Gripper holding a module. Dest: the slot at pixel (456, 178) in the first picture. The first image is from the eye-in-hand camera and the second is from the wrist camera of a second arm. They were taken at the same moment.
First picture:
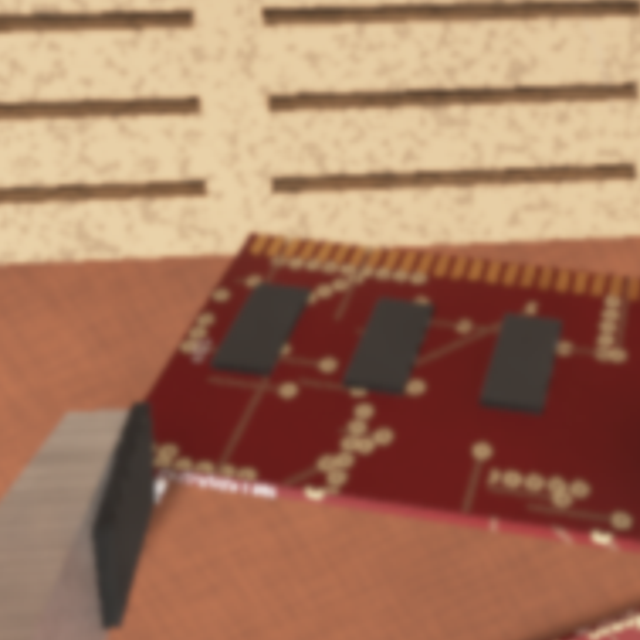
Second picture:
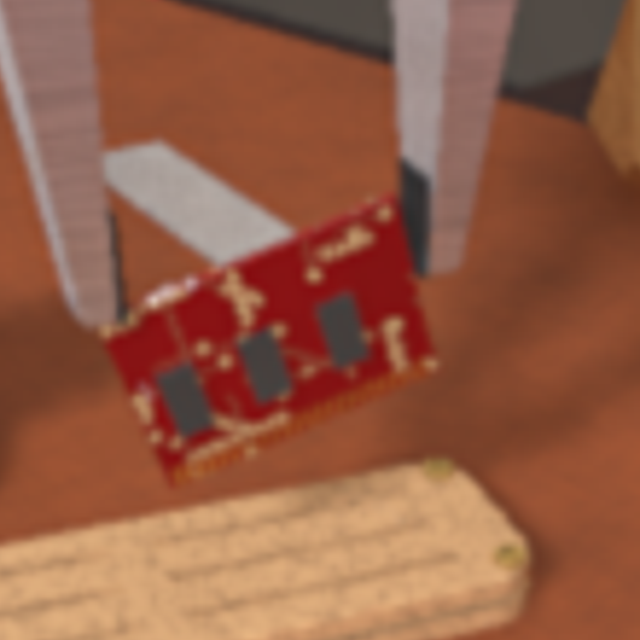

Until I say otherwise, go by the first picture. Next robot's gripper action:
Tilt the module's back end 16.7 deg right and 6.3 deg toward the camera, pivoting on its leading end. Shift the module 1.1 mm right and 4.7 mm away from the camera. Then push it straight in.
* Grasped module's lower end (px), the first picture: (456, 260)
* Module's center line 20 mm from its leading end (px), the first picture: (411, 382)
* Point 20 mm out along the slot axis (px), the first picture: (464, 250)
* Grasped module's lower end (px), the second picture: (305, 427)
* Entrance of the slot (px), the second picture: (327, 584)
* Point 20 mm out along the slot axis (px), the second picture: (324, 489)
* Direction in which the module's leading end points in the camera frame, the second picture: [0.18, 0.63, 0.76]
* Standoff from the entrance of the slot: 30.1 mm
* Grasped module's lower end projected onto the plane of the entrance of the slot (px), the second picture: (311, 572)
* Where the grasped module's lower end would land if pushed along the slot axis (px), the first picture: (445, 149)
